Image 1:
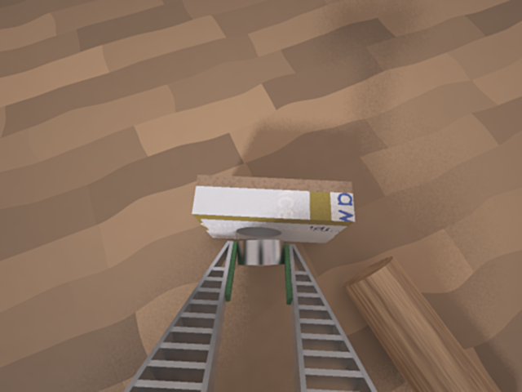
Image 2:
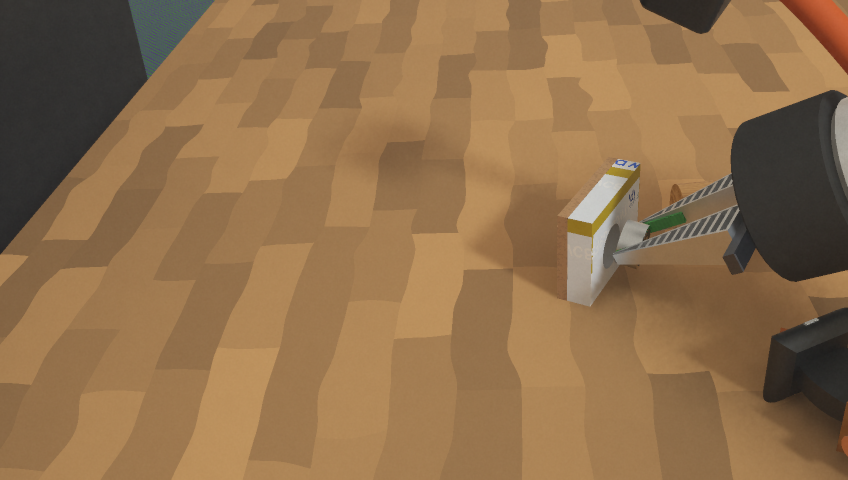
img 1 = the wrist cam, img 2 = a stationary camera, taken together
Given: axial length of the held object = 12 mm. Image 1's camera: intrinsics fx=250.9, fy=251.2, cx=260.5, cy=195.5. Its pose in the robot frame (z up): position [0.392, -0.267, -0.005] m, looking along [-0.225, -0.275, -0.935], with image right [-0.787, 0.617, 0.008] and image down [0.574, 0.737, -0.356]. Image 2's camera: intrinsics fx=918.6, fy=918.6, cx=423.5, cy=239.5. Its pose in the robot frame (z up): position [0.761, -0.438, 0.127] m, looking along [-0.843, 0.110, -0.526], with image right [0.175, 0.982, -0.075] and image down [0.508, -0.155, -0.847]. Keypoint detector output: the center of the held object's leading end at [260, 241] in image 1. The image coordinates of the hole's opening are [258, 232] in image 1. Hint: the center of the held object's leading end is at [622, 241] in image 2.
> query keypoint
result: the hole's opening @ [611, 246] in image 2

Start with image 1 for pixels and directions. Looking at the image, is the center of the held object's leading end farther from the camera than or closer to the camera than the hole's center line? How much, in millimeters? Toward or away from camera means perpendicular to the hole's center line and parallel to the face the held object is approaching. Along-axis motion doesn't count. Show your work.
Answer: Image 1: leading end at [260, 241], hole at [258, 232]
Image 2: leading end at [622, 241], hole at [611, 246]
Let g be the gap along the axis, d the offset away from image 1's camera, and s the offset to the right in image 1
s ≈ 1.1 mm
In image 1 it looks 4.3 mm out along the axis: 0.98 g + 0.22 d = 4.3
In image 2 it looks -3.9 mm across the axis (down is positive): 0.83 d - 0.55 s = -3.9
Solving: g = 5.3 mm, d = -4.0 mm
Answer: 4.0 mm closer

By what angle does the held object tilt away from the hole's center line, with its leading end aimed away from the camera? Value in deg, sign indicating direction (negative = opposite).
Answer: -8
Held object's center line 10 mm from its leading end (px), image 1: [260, 261]
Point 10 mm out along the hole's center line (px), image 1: [257, 251]
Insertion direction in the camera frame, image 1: [0.05, -0.93, 0.36]
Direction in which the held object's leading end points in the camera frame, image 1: [-0.02, -0.97, 0.23]
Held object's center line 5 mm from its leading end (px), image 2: [631, 243]
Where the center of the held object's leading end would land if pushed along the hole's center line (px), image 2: [612, 238]
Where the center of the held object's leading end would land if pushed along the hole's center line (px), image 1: [261, 230]

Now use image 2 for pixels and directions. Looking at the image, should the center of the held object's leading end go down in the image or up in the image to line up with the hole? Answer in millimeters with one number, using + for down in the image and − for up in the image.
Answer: 3.9

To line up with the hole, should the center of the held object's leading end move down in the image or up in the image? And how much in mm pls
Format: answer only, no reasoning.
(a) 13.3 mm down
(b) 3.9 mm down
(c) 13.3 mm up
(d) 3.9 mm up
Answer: b

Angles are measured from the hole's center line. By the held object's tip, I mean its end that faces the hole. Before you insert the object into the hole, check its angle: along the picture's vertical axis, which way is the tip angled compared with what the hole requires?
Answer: Up

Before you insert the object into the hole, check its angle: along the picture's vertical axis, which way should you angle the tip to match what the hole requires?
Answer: Down
